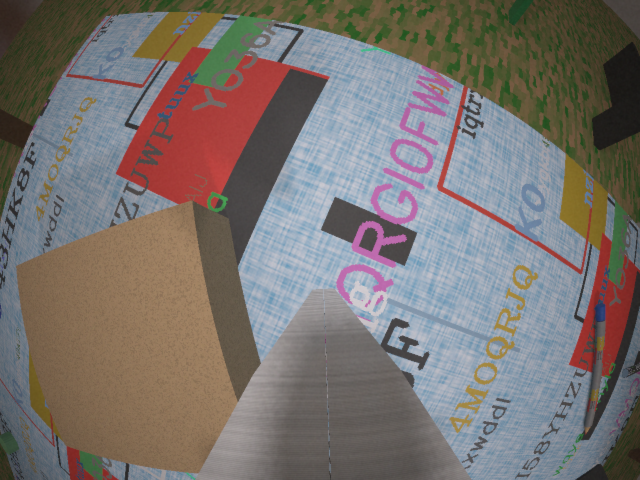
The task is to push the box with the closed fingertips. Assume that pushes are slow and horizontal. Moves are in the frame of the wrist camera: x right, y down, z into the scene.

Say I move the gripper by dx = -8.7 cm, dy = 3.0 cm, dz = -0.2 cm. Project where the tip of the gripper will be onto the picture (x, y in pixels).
[150, 345]

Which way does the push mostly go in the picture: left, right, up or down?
left

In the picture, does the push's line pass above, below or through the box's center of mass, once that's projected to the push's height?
Through it

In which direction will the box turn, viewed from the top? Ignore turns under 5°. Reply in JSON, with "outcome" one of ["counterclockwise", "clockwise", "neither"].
{"outcome": "neither"}

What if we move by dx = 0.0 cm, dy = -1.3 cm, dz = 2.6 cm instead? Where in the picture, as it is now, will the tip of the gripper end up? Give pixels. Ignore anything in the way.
[323, 258]

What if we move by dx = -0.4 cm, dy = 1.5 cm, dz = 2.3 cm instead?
[315, 314]

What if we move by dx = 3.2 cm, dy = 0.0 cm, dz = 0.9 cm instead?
[391, 288]

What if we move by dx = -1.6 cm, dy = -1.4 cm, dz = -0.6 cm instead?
[284, 262]
